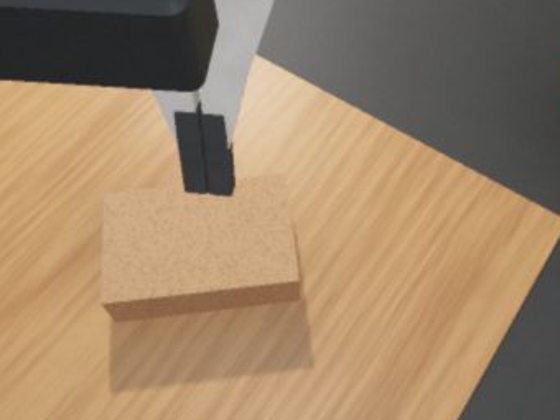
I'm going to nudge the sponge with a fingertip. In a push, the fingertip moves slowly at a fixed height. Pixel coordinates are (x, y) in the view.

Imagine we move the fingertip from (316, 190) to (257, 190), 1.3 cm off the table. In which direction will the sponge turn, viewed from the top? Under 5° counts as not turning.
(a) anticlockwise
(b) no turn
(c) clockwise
a
